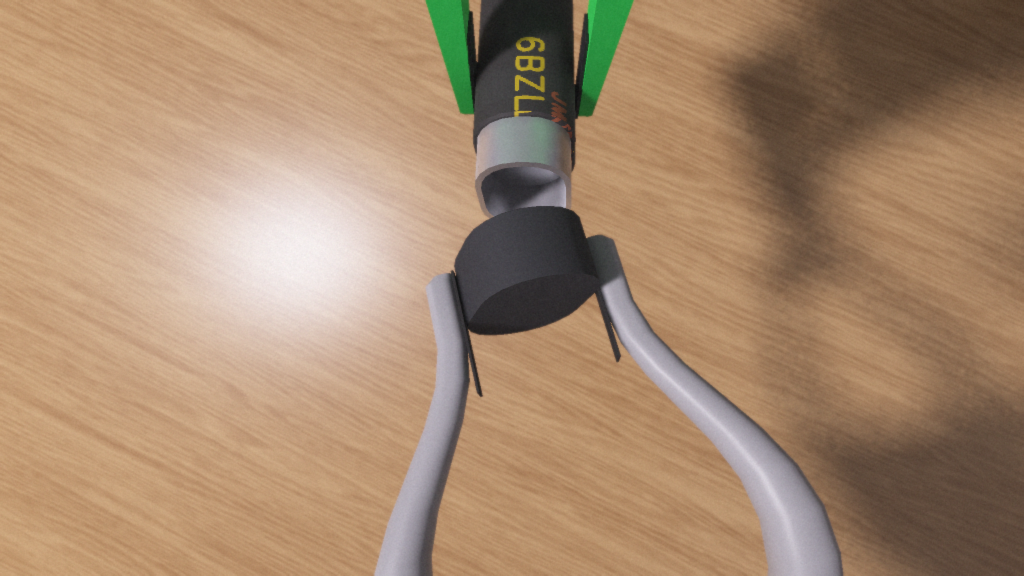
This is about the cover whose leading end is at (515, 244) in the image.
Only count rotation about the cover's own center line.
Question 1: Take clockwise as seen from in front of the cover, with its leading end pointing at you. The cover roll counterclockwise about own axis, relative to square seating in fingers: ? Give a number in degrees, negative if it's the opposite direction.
23.9
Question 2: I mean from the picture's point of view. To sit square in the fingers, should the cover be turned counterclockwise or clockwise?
Counterclockwise
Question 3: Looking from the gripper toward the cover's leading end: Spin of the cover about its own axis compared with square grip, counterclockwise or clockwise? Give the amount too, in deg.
Clockwise, 23.9 degrees
